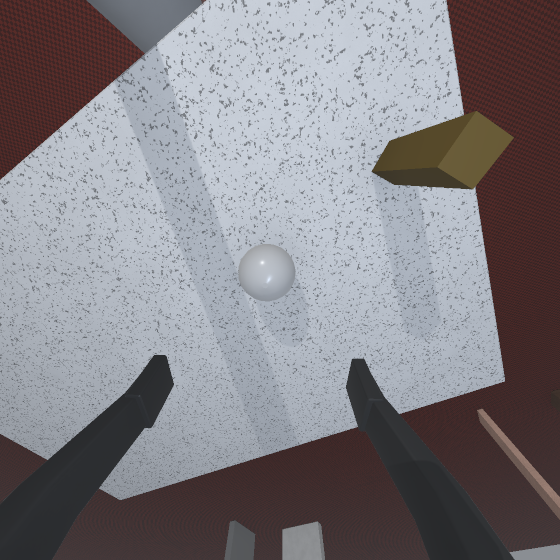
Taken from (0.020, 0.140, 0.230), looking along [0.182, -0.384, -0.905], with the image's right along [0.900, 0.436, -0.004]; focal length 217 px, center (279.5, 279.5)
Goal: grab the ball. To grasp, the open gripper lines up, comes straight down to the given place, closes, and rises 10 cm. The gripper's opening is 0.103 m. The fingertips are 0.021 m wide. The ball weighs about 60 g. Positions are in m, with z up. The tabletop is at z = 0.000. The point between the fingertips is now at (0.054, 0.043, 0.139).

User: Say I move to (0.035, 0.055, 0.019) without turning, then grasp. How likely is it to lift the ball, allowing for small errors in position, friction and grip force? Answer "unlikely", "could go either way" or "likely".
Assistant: likely
